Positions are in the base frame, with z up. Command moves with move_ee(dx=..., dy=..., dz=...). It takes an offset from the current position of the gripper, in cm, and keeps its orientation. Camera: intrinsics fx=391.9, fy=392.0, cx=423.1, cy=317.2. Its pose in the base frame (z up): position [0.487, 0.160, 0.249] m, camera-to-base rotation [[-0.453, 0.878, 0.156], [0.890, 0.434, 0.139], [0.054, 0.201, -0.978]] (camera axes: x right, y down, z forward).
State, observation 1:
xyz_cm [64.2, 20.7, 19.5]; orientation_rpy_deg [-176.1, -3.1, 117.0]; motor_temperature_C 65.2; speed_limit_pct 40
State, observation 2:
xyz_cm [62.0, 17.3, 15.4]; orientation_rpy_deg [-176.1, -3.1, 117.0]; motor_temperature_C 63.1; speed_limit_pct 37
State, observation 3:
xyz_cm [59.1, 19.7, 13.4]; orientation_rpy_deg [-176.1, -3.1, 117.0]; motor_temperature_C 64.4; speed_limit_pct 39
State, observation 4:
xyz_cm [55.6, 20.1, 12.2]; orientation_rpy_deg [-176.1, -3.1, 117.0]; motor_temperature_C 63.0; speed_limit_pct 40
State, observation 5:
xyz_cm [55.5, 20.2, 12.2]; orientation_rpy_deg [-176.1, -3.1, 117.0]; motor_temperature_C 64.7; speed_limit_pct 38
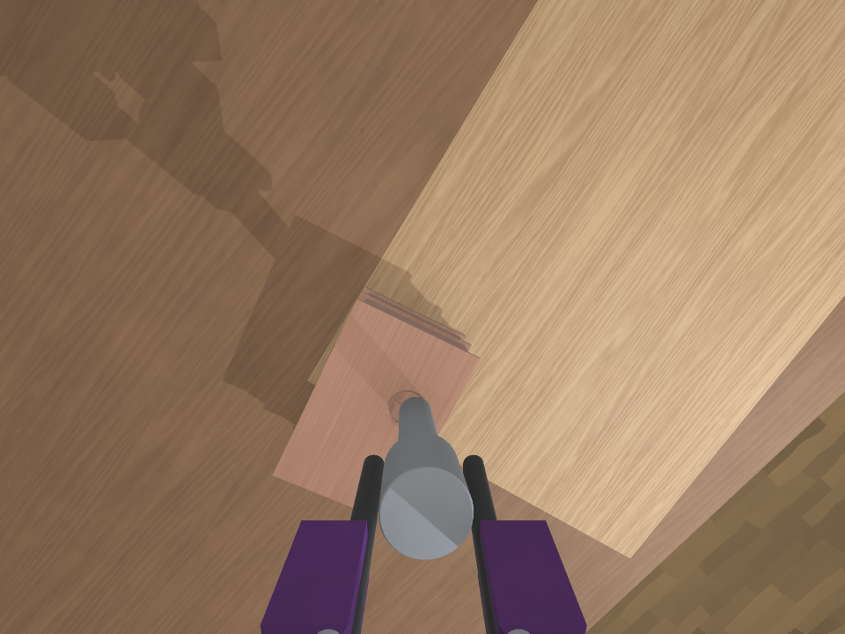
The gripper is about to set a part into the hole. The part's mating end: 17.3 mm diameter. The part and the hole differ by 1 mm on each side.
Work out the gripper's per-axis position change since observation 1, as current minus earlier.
[-8.7, -0.5, -7.3]
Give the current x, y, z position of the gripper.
[55.5, 20.2, 12.2]
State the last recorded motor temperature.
64.7 C
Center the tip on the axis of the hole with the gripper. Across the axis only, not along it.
move_ee(dx=0.1, dy=-0.5, dz=0.0)
